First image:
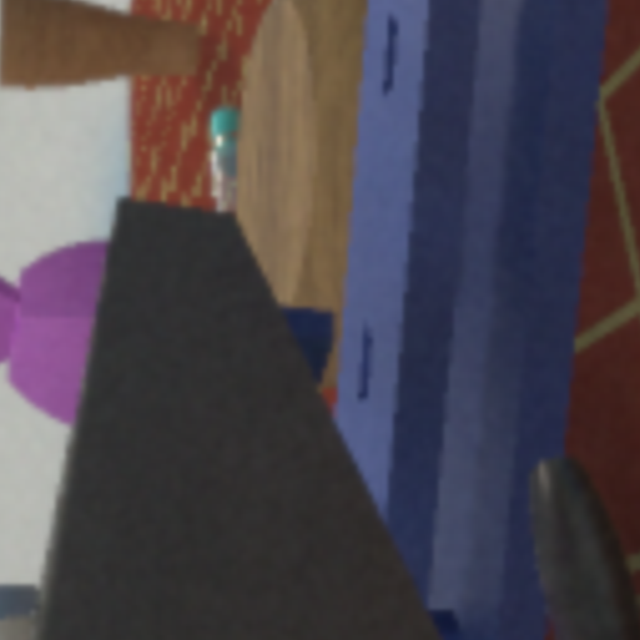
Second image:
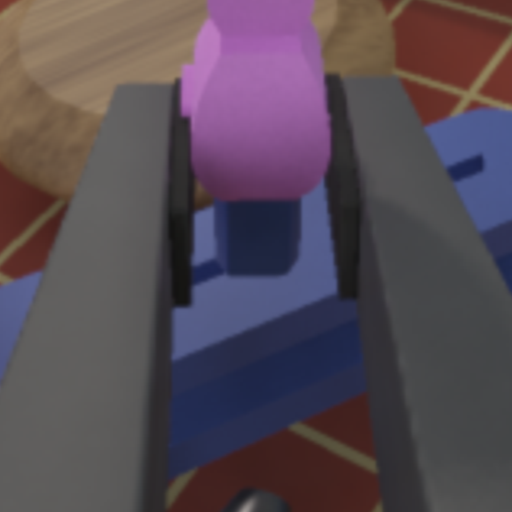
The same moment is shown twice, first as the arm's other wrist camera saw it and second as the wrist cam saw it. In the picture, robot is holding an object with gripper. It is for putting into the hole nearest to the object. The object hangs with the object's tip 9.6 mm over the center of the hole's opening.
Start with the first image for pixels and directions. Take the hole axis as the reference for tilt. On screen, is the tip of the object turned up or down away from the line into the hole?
down

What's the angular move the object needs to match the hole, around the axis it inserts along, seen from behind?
21.4 degrees counterclockwise

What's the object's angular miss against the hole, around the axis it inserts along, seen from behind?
21.4 degrees clockwise

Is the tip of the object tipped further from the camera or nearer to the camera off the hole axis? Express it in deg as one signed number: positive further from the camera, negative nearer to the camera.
+3.3

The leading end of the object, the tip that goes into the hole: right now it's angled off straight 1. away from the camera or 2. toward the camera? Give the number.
1

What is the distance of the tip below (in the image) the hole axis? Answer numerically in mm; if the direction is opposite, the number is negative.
-1.2

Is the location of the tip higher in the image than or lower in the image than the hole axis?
higher

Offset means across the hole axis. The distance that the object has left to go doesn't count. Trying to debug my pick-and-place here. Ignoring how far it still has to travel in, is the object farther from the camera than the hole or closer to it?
Closer

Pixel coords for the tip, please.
(325, 354)

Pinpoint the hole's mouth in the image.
(365, 363)

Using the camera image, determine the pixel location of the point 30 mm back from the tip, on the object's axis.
(96, 332)

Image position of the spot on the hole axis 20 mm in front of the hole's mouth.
(226, 362)

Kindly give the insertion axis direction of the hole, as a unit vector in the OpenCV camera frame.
[0.98, 0.05, 0.18]

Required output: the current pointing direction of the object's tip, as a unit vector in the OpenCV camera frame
[0.97, 0.13, 0.22]

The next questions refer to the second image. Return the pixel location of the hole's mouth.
(203, 272)

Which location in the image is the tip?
(257, 267)

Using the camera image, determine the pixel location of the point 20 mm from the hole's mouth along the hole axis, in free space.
(187, 172)

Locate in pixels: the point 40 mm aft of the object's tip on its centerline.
(259, 32)

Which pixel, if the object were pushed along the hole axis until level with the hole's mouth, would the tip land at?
(263, 314)

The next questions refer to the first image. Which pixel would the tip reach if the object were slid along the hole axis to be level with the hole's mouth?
(395, 355)

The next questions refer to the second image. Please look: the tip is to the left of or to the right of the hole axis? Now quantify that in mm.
right, 7.8 mm

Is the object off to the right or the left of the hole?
It's off to the right.
